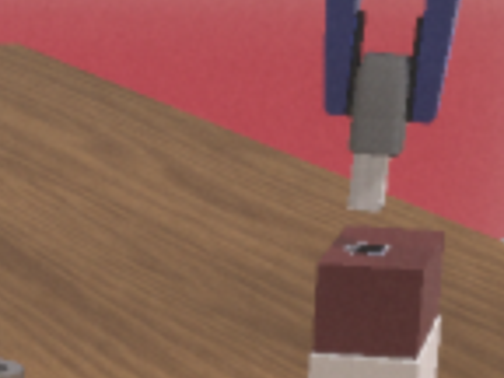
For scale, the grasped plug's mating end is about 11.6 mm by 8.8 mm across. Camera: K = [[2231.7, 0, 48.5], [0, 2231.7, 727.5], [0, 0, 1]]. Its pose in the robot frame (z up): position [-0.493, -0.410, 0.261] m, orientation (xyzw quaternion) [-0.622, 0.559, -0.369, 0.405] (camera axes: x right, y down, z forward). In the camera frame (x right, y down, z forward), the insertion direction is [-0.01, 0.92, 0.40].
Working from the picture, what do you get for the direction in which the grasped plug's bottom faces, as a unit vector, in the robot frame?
[-0.04, 0.05, -1.00]

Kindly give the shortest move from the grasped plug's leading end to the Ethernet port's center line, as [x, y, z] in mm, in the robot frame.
[-6.3, -0.6, 0.0]

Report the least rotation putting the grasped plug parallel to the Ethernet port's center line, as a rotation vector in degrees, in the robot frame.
[-3, -2, 0]

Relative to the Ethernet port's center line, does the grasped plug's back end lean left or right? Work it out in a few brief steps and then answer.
Bottom at [369, 208]
30 mm back along its center line: [382, 93]
If it were straight, that would be at [376, 93]
The difference has a component of 6.0 px right
At about 3.82 px/mm, that's 6.0 / 3.82 = 1.6 mm
Its back end leans asin(1.6 / 30) = 3° that way, so its bottom points left
So: Right
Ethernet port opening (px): [369, 249]
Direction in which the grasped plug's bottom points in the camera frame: [-0.07, 0.93, 0.37]
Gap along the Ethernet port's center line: 9.7 mm
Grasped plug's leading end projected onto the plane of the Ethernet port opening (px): [366, 244]
